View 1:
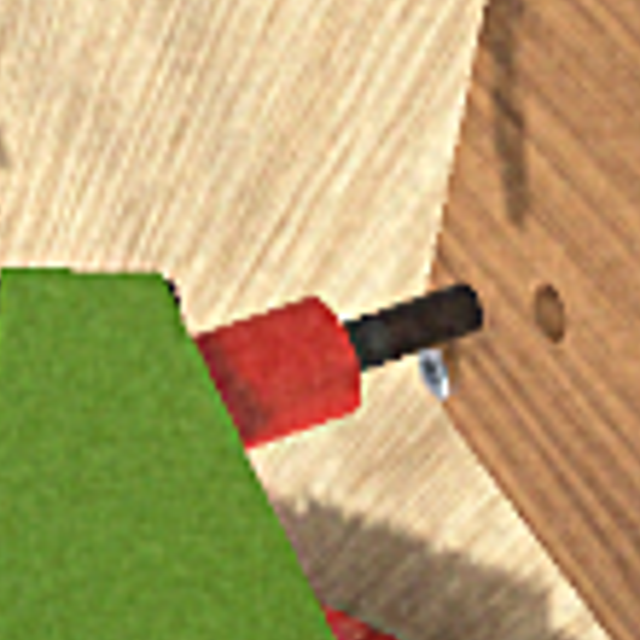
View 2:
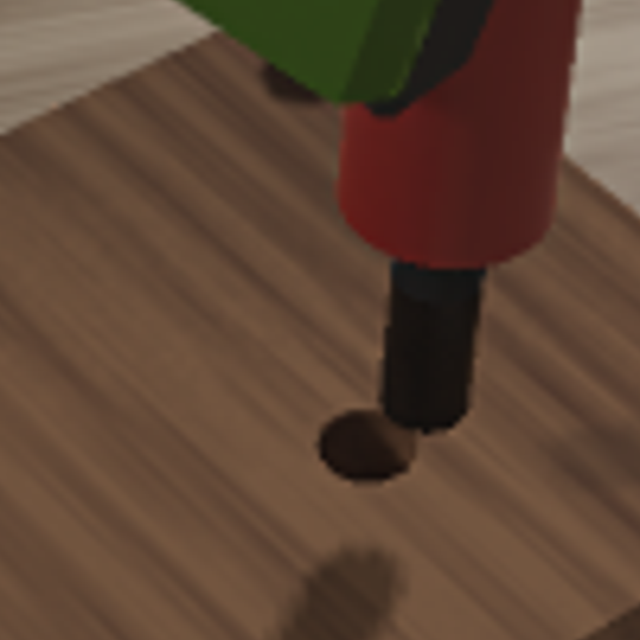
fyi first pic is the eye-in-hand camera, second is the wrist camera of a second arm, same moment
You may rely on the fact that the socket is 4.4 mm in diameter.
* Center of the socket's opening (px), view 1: (547, 311)
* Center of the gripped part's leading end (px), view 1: (470, 306)
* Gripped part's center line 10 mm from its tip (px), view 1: (345, 349)
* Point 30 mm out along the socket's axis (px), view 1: (160, 419)
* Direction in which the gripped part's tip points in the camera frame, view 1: [0.94, -0.31, 0.16]
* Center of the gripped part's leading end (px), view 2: (423, 404)
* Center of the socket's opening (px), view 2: (367, 445)
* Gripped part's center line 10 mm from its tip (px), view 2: (443, 222)
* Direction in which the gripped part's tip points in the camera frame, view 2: [-0.06, 0.76, 0.65]
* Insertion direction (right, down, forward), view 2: [-0.02, 0.72, 0.69]
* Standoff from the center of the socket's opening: 4 mm
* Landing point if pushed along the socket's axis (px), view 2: (419, 476)
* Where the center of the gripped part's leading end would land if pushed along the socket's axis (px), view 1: (525, 291)
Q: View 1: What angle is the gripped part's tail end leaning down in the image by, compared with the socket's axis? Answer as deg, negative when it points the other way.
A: 3
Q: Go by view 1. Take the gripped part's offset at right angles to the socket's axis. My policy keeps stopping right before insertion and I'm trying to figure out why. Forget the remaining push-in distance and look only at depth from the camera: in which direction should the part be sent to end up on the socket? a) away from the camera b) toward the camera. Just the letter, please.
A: b
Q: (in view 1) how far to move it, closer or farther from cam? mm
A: closer, 2 mm
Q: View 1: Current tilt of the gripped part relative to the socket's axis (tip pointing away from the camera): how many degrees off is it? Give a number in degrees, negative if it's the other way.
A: -2
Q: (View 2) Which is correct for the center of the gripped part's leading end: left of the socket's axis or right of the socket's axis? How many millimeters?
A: Right, 2 mm
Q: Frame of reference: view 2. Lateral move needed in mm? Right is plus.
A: -2 mm
